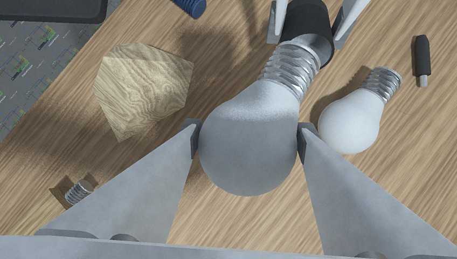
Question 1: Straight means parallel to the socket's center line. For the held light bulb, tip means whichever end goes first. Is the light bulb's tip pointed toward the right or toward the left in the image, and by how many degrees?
Toward the right, 27.9°
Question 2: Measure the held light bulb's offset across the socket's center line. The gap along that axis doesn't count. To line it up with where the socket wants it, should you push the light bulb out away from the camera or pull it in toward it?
Push out
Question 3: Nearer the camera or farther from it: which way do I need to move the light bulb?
Farther from it.
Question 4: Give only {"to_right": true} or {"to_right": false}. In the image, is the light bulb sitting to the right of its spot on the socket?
{"to_right": false}
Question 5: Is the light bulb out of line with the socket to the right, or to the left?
left
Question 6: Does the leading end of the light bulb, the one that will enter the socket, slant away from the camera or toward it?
toward
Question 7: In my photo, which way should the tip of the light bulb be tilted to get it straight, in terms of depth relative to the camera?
Away from the camera
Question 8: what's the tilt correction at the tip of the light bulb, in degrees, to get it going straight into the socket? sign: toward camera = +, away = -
-9.6°
